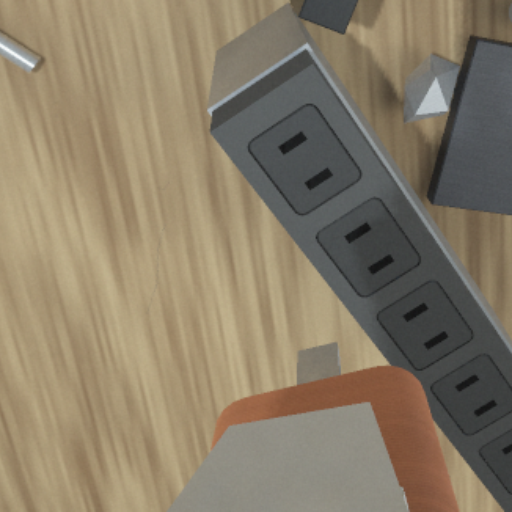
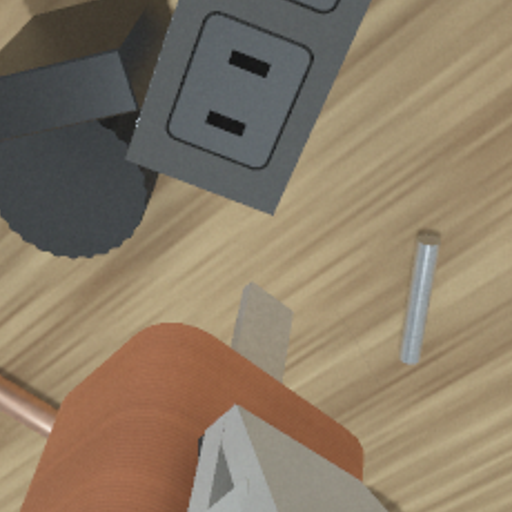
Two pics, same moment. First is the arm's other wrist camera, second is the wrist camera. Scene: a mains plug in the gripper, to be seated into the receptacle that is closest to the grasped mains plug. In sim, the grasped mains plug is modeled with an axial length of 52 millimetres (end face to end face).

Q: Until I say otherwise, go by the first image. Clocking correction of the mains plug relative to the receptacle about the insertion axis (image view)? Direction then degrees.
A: CCW 20 deg

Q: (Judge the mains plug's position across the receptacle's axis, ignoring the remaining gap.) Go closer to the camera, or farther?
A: Closer.

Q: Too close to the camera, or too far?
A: Too far.

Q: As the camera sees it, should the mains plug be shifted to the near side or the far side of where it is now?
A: the near side

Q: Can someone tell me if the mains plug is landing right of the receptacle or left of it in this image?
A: It's landing left of it.

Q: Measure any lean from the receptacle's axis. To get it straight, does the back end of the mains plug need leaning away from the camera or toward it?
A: Away from the camera

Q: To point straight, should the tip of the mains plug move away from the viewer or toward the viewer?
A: toward
